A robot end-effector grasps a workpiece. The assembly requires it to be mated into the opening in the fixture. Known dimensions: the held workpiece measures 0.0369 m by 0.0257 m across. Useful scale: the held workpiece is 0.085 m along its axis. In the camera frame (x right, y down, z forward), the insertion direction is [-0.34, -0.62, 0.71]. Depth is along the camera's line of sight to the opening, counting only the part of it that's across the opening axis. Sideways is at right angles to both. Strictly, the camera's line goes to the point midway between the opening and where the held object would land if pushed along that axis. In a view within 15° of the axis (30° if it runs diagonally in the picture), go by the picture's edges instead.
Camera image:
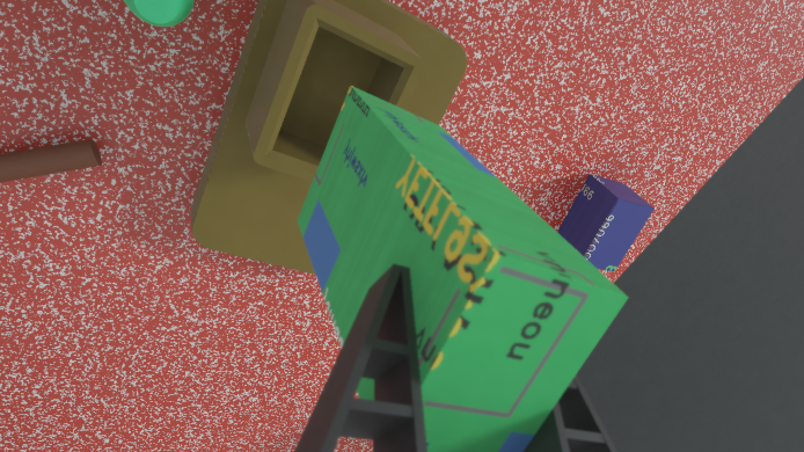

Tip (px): [368, 173]
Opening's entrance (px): [339, 111]
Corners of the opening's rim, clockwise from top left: [320, 28], [405, 70], [354, 181], [272, 152]
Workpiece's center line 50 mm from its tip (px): [429, 266]
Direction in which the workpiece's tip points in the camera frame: [-0.35, -0.55, 0.76]
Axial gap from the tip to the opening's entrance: 40.0 mm
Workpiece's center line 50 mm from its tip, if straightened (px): [428, 283]
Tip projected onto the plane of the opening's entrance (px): [337, 116]
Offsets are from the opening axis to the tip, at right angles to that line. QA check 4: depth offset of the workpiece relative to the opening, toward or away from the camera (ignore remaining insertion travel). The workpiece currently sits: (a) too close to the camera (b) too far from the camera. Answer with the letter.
b
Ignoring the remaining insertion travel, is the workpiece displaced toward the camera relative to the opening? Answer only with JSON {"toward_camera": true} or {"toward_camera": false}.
{"toward_camera": false}
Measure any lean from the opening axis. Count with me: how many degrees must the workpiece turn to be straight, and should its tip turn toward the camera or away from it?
4 degrees, toward the camera.
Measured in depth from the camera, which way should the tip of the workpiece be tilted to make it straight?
Toward the camera
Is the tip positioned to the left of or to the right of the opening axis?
Left
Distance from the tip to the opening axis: 1.6 mm
